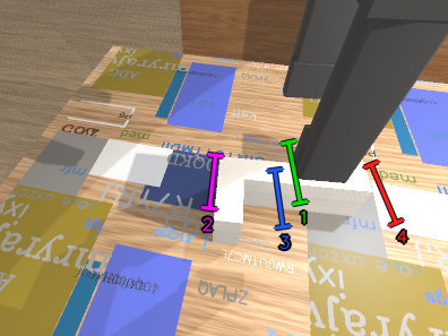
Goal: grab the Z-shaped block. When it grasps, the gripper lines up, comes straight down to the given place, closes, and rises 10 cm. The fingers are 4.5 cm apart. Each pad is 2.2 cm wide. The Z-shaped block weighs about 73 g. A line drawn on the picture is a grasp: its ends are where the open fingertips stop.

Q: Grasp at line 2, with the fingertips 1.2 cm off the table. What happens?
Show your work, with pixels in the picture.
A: Open fingertips: (209, 208) and (215, 155)
Way in: a finger hits the Z-shaped block at (228, 195).
Answer: A finger hits the Z-shaped block on the way in.
